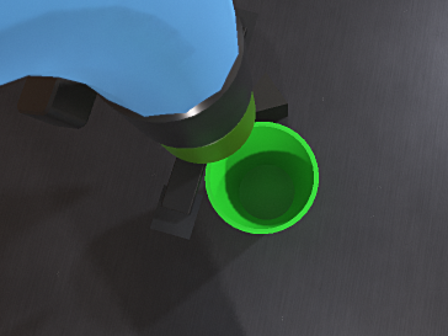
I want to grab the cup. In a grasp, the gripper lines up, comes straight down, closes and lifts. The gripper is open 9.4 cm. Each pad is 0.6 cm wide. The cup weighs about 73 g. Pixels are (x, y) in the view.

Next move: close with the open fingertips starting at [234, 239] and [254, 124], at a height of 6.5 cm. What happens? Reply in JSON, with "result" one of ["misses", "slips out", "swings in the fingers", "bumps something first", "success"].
{"result": "success"}
